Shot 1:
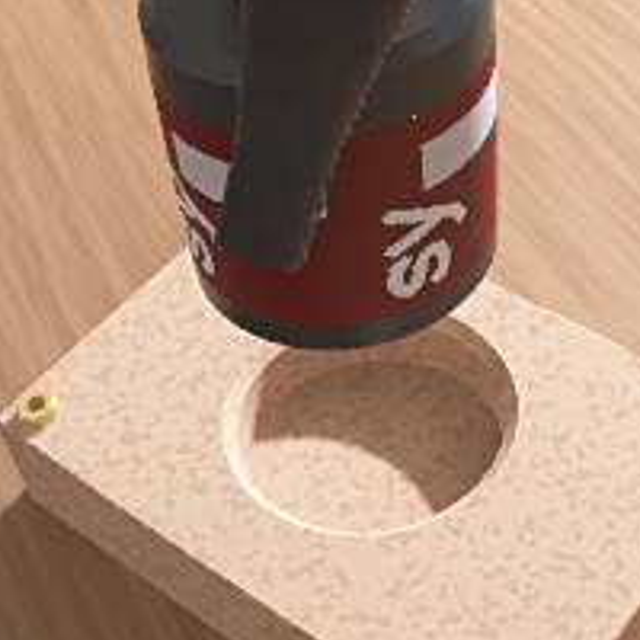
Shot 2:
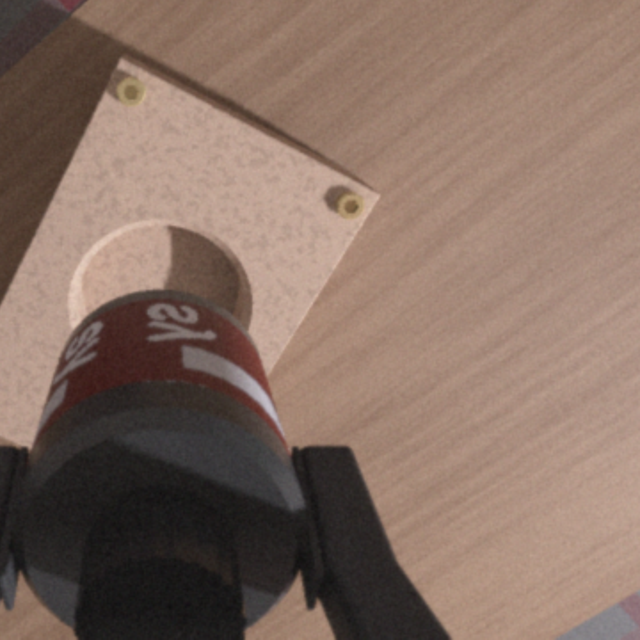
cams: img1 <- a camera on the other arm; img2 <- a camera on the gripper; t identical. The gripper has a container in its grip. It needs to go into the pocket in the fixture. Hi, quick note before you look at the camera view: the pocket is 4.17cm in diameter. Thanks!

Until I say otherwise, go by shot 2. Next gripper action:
It's lined up and straight, so slide it straight in.

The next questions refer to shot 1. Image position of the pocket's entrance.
[368, 410]

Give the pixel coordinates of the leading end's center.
[346, 246]

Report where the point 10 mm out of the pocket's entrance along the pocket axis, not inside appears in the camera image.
[362, 367]

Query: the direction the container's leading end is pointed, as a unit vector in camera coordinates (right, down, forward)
[-0.05, 0.63, 0.77]

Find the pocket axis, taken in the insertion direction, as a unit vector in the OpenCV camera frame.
[-0.05, 0.63, 0.77]

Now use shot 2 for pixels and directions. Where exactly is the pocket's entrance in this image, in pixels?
[160, 307]

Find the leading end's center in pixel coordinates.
[159, 380]

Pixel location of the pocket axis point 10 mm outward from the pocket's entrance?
[160, 325]

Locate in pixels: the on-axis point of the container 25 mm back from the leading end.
[159, 461]

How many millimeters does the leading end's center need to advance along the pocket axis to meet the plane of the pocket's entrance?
35 mm

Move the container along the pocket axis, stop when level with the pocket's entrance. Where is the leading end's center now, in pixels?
[159, 308]

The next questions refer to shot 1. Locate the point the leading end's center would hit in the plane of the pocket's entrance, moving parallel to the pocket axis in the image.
[369, 411]
